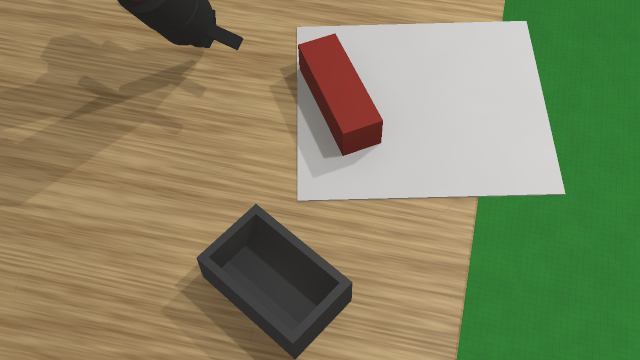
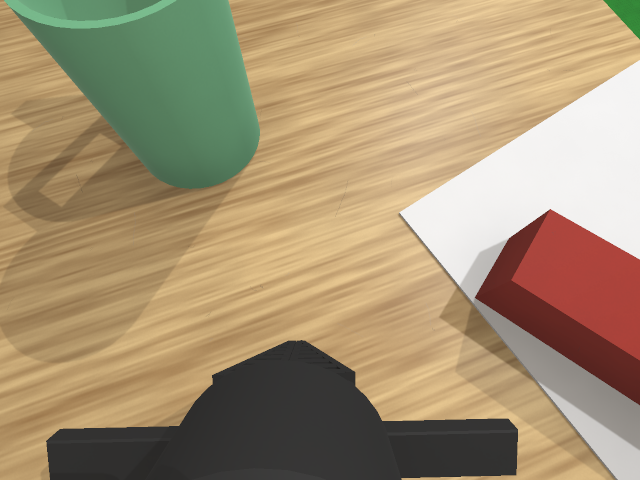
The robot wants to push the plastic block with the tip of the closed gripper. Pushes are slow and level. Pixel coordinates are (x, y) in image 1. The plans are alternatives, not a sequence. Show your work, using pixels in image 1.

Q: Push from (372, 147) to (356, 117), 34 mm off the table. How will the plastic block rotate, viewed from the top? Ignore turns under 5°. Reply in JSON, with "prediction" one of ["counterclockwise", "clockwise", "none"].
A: Center of mass: (338, 93)
The line of the push goes through the center of mass.
That leaves almost no lever to turn it.
Answer: {"prediction": "none"}

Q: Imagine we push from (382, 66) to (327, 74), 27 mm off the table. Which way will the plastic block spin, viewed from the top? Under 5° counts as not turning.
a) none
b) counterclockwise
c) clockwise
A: Center of mass: (338, 93)
Looking along the push, its line passes 20 mm right of the center of mass.
Pushing on the right turns it counterclockwise.
Answer: b
